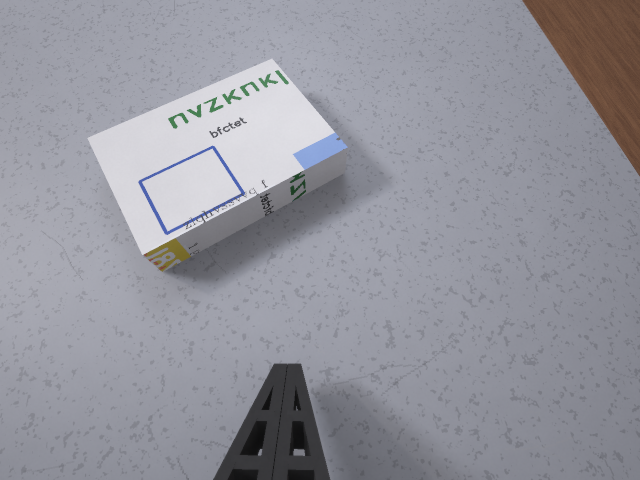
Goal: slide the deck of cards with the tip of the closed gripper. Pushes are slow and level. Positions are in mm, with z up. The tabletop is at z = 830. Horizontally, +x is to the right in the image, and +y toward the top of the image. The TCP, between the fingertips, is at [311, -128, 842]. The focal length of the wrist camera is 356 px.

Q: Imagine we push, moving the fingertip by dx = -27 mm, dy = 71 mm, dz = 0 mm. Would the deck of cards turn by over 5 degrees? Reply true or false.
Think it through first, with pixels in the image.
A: The push goes from [287, 370] to [227, 179].
In the image, it goes mostly up.
The center of mass is at [221, 156]. Projected to the push's height, it's at [219, 151].
The push's line passes through the center of mass.
Pushing up, through the center of mass, slides it with almost no turn.
Answer: false
